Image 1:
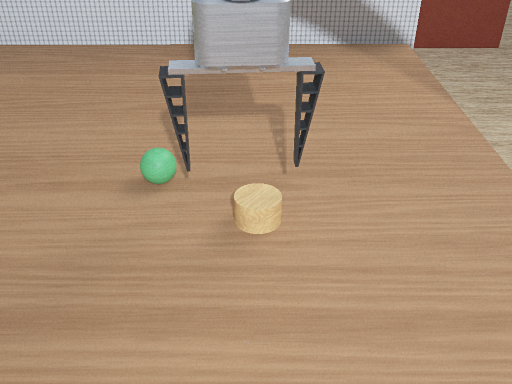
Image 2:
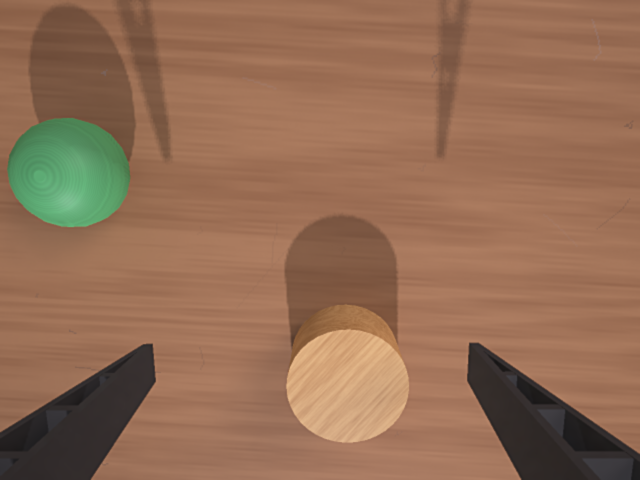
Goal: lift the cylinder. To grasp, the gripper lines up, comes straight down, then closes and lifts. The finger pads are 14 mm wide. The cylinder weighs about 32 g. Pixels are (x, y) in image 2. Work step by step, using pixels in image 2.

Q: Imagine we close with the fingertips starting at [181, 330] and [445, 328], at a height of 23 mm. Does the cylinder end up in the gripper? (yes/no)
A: Way in: clear.
The fingers overlap it by 6 mm from their tips.
They only catch its edge, so the first finger pushes it aside.
Answer: no
